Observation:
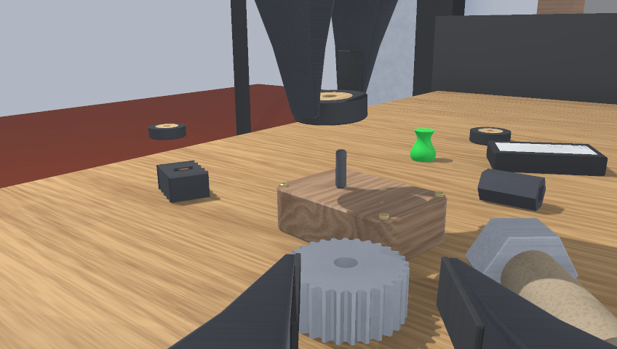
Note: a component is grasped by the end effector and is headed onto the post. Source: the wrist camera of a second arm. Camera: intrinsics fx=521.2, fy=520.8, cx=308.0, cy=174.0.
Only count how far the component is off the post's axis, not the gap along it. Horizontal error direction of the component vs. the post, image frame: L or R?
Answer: L
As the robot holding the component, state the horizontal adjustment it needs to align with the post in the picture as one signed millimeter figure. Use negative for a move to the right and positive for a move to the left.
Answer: -5.7 mm
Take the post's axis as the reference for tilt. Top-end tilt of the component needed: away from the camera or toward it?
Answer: The top end needs tilting 2° away from the camera.
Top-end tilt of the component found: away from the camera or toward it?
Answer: The top end is tilted 2° toward the camera.
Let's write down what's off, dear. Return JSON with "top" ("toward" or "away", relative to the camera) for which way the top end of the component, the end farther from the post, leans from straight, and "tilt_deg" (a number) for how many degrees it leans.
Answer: {"top": "toward", "tilt_deg": 2}
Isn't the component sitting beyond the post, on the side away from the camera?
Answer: No
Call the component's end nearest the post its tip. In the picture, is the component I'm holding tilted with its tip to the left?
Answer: No
